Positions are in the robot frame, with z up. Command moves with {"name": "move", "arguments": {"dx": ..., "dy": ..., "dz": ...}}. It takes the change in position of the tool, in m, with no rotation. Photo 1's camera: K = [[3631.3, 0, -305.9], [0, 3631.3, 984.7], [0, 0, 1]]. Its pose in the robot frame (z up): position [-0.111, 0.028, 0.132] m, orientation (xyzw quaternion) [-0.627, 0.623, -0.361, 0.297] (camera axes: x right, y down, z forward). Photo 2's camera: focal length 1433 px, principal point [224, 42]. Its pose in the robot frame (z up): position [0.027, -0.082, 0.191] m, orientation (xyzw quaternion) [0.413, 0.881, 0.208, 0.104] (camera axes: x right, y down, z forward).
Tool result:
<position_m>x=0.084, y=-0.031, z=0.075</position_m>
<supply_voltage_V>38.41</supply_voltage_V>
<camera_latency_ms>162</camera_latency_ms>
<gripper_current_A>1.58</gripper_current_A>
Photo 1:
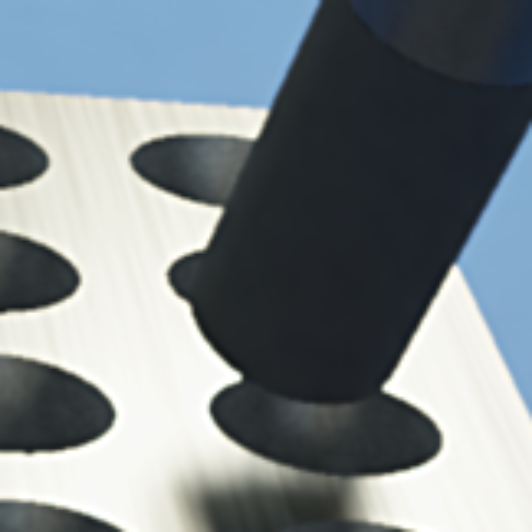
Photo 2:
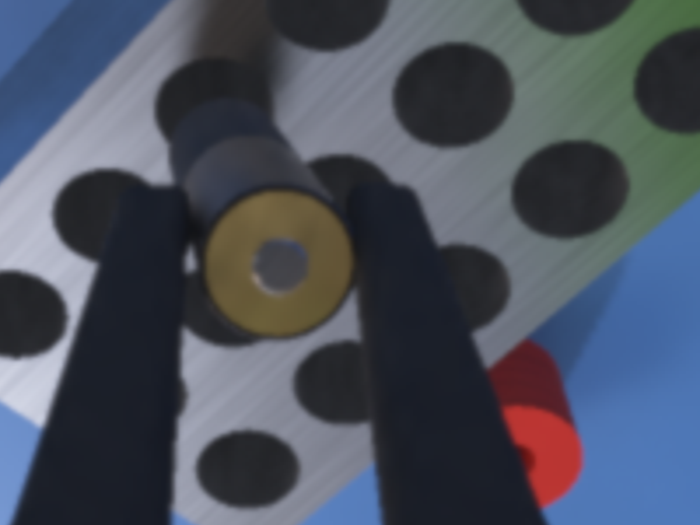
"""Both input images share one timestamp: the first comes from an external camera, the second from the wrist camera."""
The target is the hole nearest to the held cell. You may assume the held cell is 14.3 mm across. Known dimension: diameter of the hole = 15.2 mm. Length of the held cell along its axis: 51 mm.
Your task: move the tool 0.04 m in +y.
{"name": "move", "arguments": {"dx": 0.000, "dy": 0.040, "dz": 0.000}}
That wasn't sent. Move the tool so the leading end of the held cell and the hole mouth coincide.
{"name": "move", "arguments": {"dx": -0.001, "dy": -0.003, "dz": -0.006}}
